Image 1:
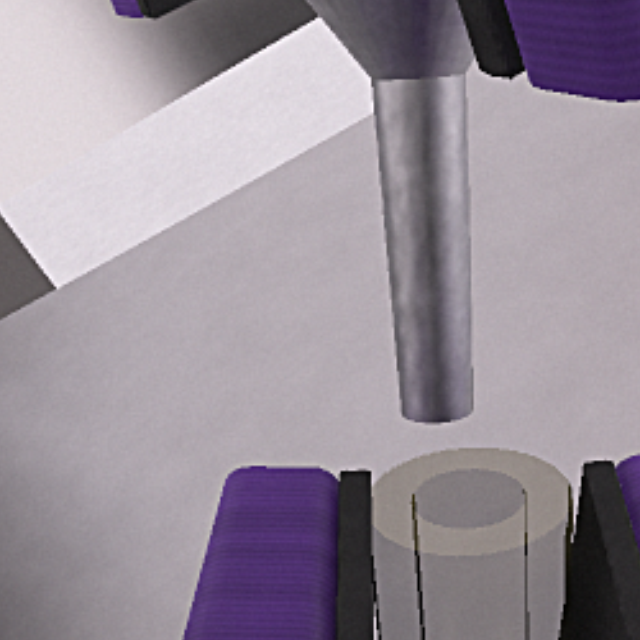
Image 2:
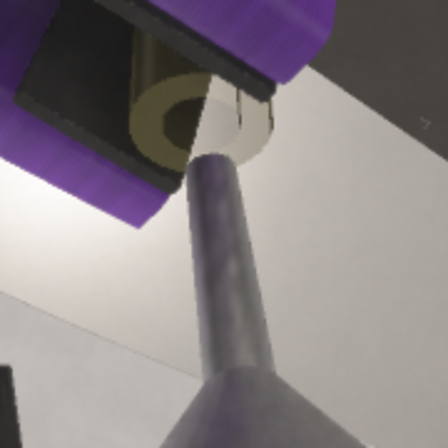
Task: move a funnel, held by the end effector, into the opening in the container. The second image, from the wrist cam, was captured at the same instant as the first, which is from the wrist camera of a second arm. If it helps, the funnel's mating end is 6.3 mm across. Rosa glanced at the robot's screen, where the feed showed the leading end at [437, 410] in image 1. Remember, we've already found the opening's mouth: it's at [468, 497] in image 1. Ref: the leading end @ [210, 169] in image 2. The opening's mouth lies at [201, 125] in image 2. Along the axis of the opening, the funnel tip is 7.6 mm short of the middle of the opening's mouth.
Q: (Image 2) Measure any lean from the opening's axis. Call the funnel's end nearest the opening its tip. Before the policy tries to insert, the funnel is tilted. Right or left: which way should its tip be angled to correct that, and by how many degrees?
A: Right, 5.4 degrees

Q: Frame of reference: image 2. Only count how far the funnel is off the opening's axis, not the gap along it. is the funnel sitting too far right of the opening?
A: yes

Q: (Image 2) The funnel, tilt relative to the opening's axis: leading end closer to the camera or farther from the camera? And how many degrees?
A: Closer, 4.4°

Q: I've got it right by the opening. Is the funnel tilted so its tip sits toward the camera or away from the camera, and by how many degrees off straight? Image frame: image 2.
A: Tip toward the camera, 4.4°

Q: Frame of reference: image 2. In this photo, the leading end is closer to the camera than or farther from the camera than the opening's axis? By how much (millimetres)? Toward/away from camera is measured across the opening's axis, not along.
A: Closer, 1.7 mm

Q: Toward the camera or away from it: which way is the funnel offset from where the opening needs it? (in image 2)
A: Toward
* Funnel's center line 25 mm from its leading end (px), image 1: [416, 50]
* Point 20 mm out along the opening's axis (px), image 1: [454, 240]
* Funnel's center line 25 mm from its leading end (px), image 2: [242, 401]
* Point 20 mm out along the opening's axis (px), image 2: [203, 282]
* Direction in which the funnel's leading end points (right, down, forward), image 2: [-0.09, -0.66, 0.74]
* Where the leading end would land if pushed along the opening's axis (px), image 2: [209, 114]
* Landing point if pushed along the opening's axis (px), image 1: [442, 501]

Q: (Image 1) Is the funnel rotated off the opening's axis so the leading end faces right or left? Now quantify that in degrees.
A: Left, 0.5°
